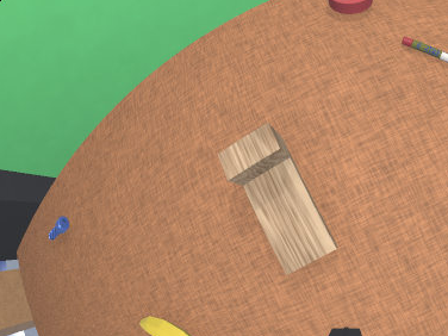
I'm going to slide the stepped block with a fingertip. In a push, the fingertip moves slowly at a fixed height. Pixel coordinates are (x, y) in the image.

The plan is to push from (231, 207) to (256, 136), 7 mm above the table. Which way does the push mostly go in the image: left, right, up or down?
up

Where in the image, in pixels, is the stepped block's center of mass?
(273, 188)

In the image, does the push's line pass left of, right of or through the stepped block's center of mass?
Left of it

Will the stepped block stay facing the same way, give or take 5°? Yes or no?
No
